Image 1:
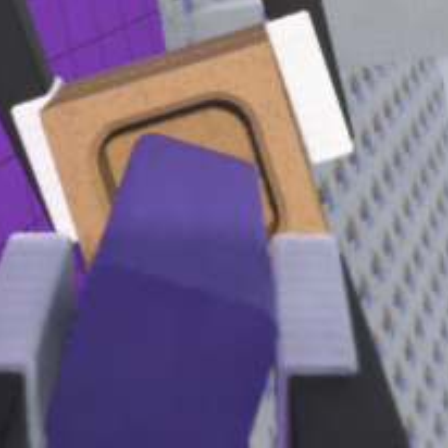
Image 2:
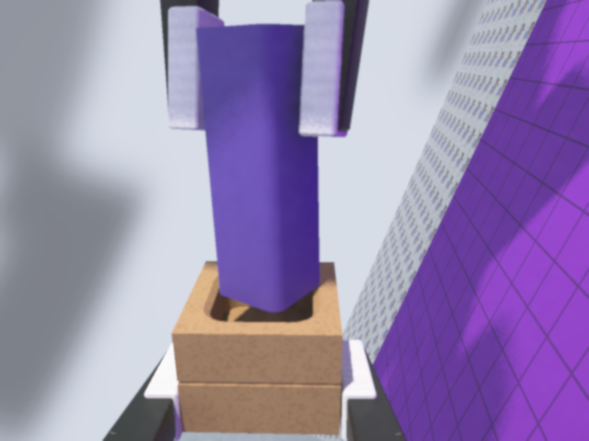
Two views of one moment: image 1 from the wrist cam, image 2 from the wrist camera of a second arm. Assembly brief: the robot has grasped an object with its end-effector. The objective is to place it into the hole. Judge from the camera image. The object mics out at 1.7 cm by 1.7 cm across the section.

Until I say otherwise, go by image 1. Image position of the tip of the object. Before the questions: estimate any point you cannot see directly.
x=182, y=208
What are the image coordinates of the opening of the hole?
x=187, y=191
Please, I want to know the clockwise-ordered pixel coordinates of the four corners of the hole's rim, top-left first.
x=86, y=138, x=240, y=91, x=289, y=245, x=135, y=291
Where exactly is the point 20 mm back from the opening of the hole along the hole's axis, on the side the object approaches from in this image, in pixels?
x=177, y=238
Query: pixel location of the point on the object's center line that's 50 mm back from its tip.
x=162, y=370
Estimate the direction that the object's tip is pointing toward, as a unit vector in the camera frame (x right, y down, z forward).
[0.02, -0.03, 1.00]
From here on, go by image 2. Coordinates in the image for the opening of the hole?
x=264, y=292
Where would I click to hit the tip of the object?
x=270, y=287
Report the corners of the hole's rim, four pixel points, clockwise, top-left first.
x=223, y=270, x=313, y=271, x=313, y=319, x=205, y=318
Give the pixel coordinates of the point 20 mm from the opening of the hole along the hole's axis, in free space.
x=261, y=203
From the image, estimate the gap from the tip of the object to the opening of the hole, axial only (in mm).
0.4 mm
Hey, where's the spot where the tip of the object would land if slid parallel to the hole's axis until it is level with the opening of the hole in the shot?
x=270, y=288
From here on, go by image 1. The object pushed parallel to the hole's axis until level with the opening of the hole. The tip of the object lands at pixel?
x=182, y=207
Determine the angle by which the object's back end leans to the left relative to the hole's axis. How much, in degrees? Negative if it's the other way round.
-1
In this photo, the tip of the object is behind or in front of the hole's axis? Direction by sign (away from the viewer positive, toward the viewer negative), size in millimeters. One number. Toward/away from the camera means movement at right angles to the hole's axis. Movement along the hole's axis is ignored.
+2.1
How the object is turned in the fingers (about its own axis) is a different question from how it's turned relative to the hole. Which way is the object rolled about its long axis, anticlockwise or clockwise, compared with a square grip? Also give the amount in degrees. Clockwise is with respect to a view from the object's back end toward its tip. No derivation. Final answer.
Clockwise, 17°
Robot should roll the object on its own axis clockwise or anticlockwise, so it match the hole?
anticlockwise
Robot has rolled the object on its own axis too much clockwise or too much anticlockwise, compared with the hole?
clockwise
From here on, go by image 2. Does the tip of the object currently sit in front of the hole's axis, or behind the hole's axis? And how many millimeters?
Behind, 1.6 mm
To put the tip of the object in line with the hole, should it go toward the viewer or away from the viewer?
Toward
